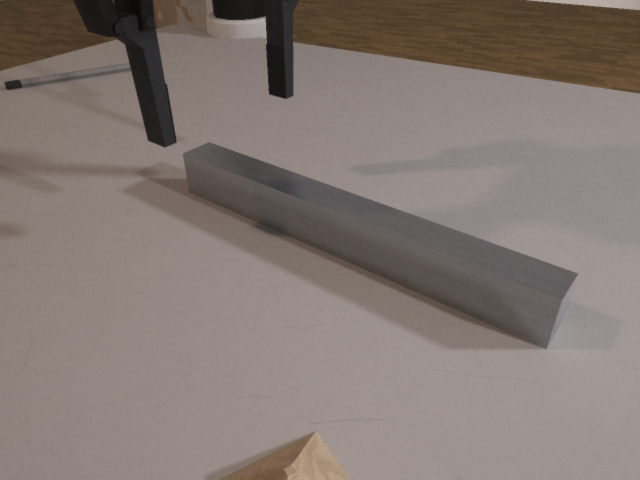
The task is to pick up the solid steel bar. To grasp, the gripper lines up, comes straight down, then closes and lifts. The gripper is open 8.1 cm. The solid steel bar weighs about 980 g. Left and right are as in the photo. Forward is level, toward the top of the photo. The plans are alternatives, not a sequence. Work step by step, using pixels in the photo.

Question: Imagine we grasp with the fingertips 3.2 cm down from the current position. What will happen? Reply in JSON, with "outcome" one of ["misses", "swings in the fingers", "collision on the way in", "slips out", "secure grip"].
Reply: Open fingertips: [177, 195] and [279, 146]
Their height above the table: 2.3 cm
Way in: clear.
The fingers overlap it by 0.4 cm from their tips.
Width at the pads: 2.1 cm
Once gripped, the pads press on it head-on.
Weight: about 980 g
Center of mass: [343, 224], 7.8 cm horizontally from the middle of where it's gripped
That's more twist than the pads can resist.
Answer: {"outcome": "swings in the fingers"}

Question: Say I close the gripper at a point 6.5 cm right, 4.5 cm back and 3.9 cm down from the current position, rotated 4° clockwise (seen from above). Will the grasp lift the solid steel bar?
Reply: Open fingertips: [291, 251] and [392, 190]
Their height above the table: 1.6 cm
Way in: clear.
The fingers overlap it by 1.1 cm from their tips.
Width at the pads: 2.1 cm
Once gripped, the pads press on it head-on.
Weight: about 980 g
Center of mass: [343, 224], 0.1 cm horizontally from the middle of where it's gripped
The pads can hold that.
Answer: Yes

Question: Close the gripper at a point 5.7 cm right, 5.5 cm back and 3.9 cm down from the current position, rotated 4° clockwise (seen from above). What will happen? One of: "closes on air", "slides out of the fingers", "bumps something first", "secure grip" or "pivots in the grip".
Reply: Open fingertips: [273, 265] and [379, 200]
Their height above the table: 1.6 cm
Way in: clear.
The fingers overlap it by 1.1 cm from their tips.
Width at the pads: 2.1 cm
Once gripped, the pads press on it head-on.
Weight: about 980 g
Center of mass: [343, 224], 0.1 cm horizontally from the middle of where it's gripped
The pads can hold that.
Answer: secure grip

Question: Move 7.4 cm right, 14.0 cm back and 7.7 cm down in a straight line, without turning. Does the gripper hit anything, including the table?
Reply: Path of the gripper's tip: [227, 116] to [377, 418]
Height above the table: 5.5 cm to -2.2 cm
After 7.8 cm, a finger hits the solid steel bar at [343, 190].
Answer: Yes

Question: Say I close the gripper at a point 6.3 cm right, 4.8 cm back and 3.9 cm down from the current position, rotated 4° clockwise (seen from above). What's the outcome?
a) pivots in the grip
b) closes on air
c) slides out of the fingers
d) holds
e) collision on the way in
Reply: Open fingertips: [287, 255] and [389, 193]
Their height above the table: 1.5 cm
Way in: clear.
The fingers overlap it by 1.1 cm from their tips.
Width at the pads: 2.1 cm
Once gripped, the pads press on it about 5° from head-on.
Weight: about 980 g
Center of mass: [343, 224], 0.0 cm horizontally from the middle of where it's gripped
The pads can hold that.
Answer: d
